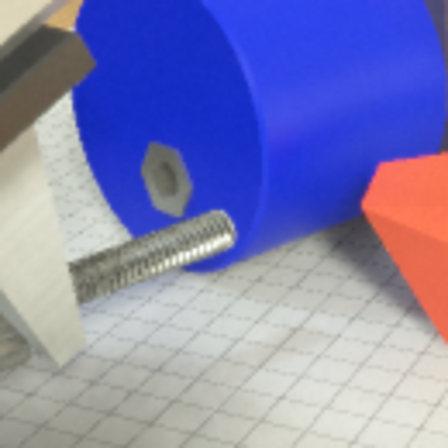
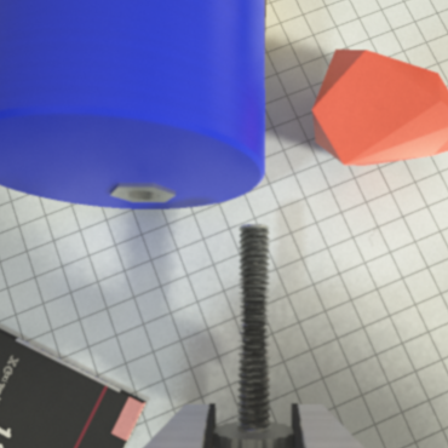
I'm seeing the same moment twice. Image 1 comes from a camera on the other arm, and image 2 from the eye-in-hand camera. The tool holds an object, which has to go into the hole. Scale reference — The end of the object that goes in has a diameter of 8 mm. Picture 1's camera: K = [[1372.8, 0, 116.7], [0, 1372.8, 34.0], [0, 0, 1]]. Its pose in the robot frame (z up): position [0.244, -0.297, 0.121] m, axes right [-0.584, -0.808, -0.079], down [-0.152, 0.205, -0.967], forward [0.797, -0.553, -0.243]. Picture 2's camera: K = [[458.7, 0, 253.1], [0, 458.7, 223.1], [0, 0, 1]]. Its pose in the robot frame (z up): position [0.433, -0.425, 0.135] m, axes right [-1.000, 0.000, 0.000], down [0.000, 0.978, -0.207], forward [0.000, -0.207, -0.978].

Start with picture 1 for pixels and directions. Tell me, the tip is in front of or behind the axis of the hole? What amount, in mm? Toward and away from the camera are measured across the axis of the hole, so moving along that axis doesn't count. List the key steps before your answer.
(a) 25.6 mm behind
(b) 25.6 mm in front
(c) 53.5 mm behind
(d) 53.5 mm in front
Picture 1: tip at (223, 228), hole at (164, 180)
Picture 2: tip at (254, 226), hole at (142, 195)
Let g be the gap along the axis, d the offset away from picture 1's camera, and s the offset downward in picture 1
s ≈ 12.8 mm
In picture 1 it looks -7.6 mm out along the axis: 0.83 g + 0.56 d - 0.01 s = -7.6
In picture 2 it looks 27.8 mm across the axis (right is positive): -0.76 d + 0.65 s = 27.8
Solving: g = 8.3 mm, d = -25.6 mm
Answer: b
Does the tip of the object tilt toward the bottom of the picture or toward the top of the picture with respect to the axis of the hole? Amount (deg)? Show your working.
Tip at (223, 228)
30 mm back along its center line: (92, 277)
If it were straight, that would be at (93, 277)
The difference has a component of 0.1 px toward the top of the picture
At about 5.74 px/mm, that's 0.1 / 5.74 = 0.0 mm
Its tail end leans asin(0.0 / 30) = 0° that way
Answer: 0 degrees
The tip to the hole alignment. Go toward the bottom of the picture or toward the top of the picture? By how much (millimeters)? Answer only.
12.8 mm up
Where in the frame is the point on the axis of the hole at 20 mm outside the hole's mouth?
(85, 206)
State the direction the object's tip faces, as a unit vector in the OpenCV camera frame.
[0.81, -0.21, 0.55]
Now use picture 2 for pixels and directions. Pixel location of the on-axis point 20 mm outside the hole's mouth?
(138, 273)
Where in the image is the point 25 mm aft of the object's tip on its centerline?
(254, 327)
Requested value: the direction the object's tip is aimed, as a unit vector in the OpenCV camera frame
[0.00, -0.98, 0.21]
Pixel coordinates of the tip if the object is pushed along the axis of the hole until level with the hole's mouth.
(254, 195)
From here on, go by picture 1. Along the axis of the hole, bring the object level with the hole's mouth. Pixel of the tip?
(255, 216)
